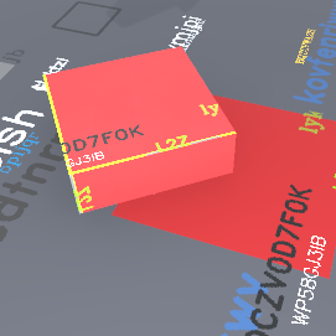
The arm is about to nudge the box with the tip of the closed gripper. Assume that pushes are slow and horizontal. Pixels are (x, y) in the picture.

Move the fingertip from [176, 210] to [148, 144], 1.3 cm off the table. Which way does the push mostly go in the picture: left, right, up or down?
up

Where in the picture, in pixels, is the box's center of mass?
[135, 122]

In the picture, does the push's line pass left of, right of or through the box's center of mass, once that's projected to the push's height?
Through it

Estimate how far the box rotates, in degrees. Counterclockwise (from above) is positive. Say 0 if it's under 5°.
0
